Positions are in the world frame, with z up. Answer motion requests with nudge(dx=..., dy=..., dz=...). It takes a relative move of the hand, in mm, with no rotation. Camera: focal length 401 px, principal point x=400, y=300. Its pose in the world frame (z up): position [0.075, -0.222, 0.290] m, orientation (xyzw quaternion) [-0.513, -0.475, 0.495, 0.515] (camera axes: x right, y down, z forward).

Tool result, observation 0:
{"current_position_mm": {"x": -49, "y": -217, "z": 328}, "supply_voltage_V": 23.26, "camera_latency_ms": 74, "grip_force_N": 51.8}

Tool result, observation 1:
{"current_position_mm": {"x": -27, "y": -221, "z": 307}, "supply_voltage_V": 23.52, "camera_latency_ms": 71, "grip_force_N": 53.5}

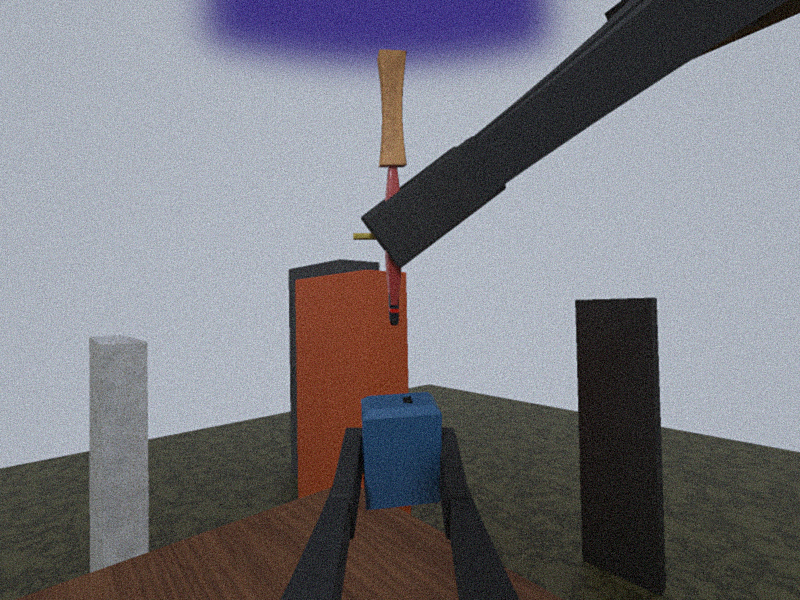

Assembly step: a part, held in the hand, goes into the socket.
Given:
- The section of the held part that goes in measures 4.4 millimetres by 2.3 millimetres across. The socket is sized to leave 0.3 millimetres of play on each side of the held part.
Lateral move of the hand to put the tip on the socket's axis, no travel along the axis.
nudge(dx=-8, dy=4, dz=2)
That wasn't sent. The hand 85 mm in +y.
nudge(dx=0, dy=85, dz=0)
